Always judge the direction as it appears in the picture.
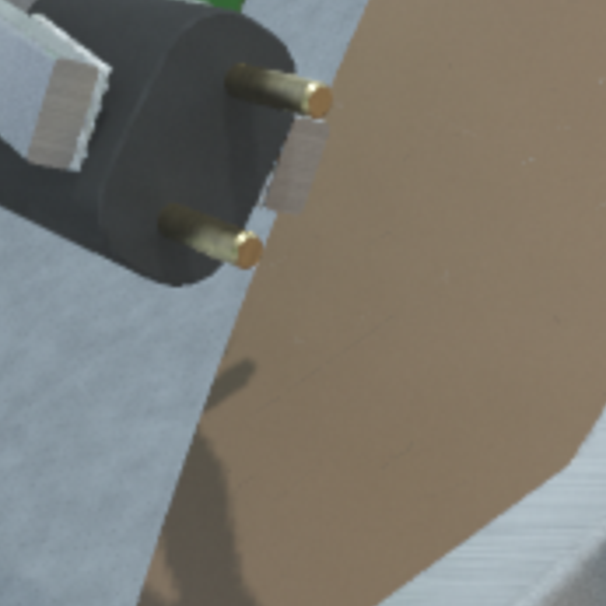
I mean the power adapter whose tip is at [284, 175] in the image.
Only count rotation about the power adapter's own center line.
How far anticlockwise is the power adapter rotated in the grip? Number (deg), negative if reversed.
-15
